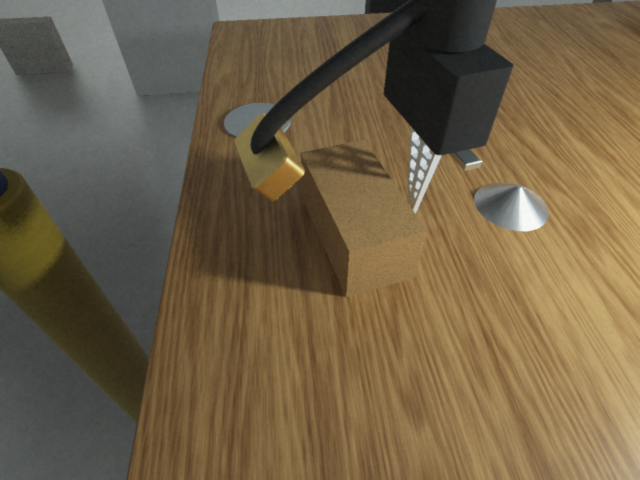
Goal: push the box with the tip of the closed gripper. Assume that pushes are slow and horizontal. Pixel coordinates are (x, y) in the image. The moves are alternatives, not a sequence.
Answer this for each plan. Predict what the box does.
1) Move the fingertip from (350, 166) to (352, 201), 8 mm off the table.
It slides along with almost no turn.
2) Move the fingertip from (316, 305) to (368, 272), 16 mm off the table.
It slides, and turns counterclockwise by about 15° (seen from above).
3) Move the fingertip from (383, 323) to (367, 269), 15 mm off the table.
It slides along with almost no turn.
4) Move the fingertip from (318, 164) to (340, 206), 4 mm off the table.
It slides along with almost no turn.
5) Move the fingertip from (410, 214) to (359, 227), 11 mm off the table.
It slides along with almost no turn.
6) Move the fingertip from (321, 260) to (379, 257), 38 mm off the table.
It slides, and turns counterclockwise by about 20° (seen from above).
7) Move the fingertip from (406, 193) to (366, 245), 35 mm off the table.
It slides, and turns clockwise by about 30° (seen from above).
